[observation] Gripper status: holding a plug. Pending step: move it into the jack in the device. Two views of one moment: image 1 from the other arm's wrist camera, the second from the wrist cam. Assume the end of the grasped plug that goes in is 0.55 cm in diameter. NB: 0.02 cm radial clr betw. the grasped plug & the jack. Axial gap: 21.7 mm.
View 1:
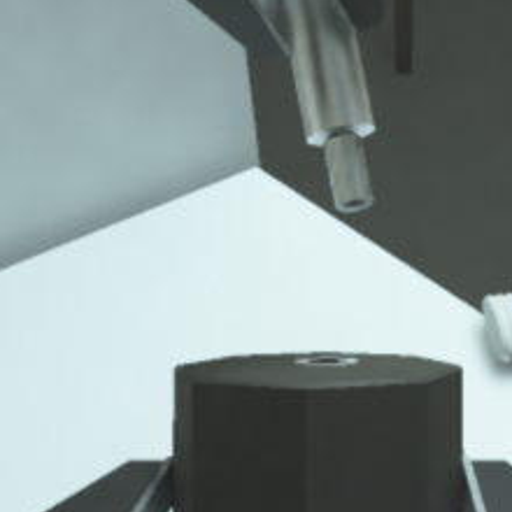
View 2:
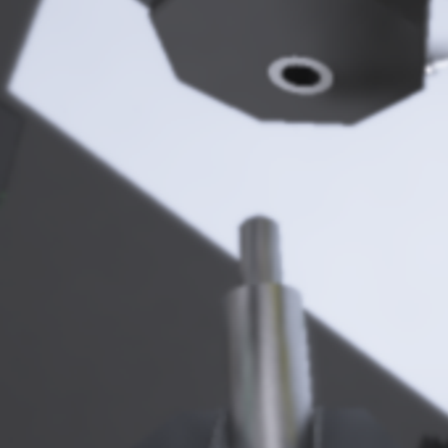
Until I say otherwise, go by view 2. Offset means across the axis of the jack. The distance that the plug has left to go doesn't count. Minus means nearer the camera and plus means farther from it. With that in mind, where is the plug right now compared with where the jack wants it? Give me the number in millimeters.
+3.1 mm
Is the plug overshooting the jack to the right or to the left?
left
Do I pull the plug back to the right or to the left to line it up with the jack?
right
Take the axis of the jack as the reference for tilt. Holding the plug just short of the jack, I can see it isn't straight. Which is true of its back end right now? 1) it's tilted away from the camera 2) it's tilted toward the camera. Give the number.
2
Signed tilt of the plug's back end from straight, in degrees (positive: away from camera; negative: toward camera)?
-4°
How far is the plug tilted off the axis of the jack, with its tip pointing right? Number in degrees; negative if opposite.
-11
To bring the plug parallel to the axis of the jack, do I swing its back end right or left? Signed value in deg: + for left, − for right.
11
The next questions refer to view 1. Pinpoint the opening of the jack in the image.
[327, 361]
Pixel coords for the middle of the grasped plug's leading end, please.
[355, 208]
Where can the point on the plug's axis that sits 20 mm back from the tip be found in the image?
[328, 75]
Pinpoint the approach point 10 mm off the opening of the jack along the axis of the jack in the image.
[327, 290]
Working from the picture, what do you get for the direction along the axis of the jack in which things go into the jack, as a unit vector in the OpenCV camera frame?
[0.00, 1.00, -0.03]
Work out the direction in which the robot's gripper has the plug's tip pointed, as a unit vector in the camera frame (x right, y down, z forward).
[0.20, 0.98, -0.08]
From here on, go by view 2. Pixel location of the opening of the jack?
[300, 75]
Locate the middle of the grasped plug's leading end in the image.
[258, 221]
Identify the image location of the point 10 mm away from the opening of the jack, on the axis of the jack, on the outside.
[291, 137]
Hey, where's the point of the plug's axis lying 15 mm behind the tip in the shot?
[264, 328]
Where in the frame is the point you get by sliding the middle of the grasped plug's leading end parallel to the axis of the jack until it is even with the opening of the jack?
[280, 84]
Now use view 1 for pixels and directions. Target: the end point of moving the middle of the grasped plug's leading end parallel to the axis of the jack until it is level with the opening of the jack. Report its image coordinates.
[355, 360]
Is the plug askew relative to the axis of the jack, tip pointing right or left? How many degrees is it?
11° right
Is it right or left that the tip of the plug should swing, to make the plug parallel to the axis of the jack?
Left
